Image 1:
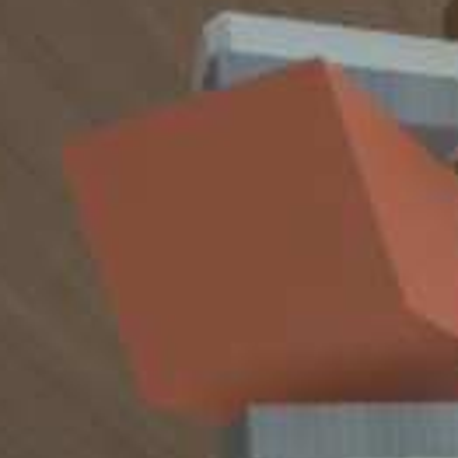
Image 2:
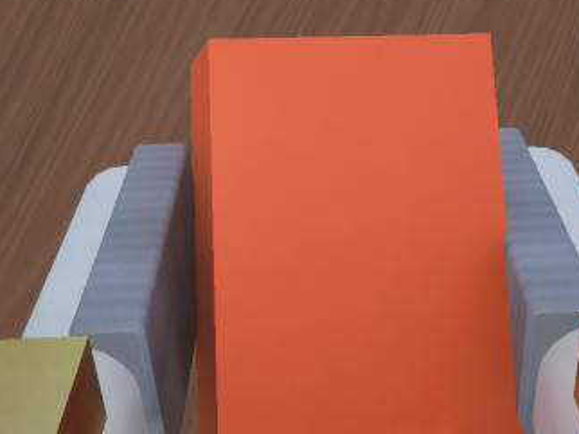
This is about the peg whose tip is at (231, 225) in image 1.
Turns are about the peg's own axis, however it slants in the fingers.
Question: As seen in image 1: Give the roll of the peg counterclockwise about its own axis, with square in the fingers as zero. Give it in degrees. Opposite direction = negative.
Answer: 13.7
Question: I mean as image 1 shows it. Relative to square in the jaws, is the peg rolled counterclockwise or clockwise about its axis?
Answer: Counterclockwise
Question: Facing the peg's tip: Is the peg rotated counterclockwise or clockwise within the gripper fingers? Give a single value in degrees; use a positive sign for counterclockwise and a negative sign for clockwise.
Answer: 13.7
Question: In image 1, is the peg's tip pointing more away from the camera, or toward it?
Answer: Toward
